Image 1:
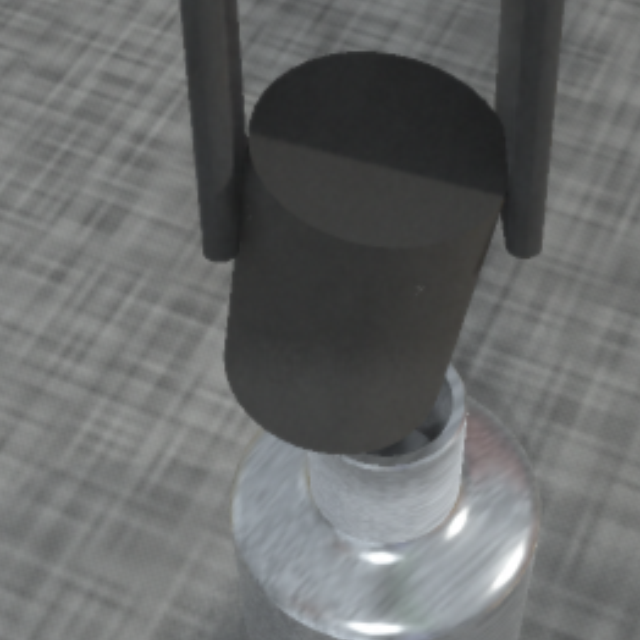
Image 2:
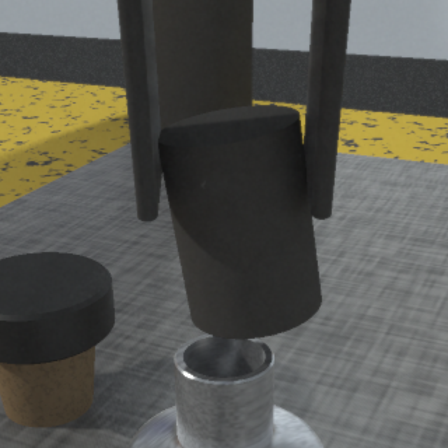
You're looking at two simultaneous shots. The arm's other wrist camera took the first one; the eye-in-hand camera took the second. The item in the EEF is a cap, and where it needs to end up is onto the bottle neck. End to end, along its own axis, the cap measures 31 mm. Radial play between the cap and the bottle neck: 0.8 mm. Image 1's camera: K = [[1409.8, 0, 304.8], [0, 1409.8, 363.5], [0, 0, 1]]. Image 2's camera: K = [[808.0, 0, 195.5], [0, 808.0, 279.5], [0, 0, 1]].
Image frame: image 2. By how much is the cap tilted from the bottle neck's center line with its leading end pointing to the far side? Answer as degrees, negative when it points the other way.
-1
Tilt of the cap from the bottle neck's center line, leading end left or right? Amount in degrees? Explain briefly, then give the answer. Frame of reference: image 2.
Leading end at (256, 307)
30 mm back along its center line: (228, 133)
If it were straight, that would be at (257, 132)
The difference has a component of 28.7 px left
At about 6.56 px/mm, that's 28.7 / 6.56 = 4.4 mm
Its top leans asin(4.4 / 30) = 8° that way, so its leading end points right
Answer: 8 deg right
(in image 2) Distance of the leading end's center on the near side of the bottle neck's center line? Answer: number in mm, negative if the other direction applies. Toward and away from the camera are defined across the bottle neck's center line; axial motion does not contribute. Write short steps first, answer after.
Image 2: leading end at (256, 307), bottle neck at (224, 355)
Image 1: leading end at (333, 362), bottle neck at (386, 399)
Let g be the gap along the axis, d the offset away from image 2's camera, and s the offset to the right in image 2
s ≈ 5.4 mm
In image 2 it looks 8.0 mm out along the axis: 0.86 g + 0.51 d - 0.01 s = 8.0
In image 1 it looks 3.7 mm out along the axis: 0.57 g - 0.82 d - 0.01 s = 3.7
Solving: g = 8.6 mm, d = 1.4 mm
Answer: -1.4
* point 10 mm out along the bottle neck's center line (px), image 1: (387, 343)
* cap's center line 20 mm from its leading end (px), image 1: (361, 233)
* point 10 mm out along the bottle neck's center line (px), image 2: (223, 303)
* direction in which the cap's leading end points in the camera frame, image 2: [0.17, 0.90, 0.40]
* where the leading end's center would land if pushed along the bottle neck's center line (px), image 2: (255, 351)
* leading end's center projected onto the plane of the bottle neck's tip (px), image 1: (334, 410)
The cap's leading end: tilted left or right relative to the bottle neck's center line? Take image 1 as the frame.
left
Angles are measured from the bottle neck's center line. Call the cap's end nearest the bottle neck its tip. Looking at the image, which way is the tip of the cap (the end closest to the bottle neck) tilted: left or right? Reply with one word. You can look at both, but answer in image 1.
left
